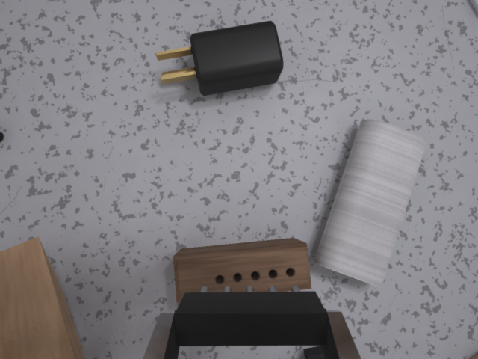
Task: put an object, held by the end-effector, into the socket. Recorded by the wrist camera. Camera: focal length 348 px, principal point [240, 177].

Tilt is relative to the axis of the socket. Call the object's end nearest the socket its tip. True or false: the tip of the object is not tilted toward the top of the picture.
False
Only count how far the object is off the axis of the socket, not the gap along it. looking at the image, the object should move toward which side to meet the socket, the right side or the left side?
the right side
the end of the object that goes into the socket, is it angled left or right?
right
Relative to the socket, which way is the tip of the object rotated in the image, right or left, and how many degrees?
Right, 5 degrees
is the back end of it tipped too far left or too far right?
left
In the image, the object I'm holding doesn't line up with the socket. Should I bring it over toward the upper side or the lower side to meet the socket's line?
lower
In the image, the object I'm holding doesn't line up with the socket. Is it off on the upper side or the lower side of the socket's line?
upper
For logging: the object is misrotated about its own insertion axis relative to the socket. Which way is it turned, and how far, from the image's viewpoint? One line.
clockwise 4 degrees
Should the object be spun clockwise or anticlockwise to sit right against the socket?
anticlockwise
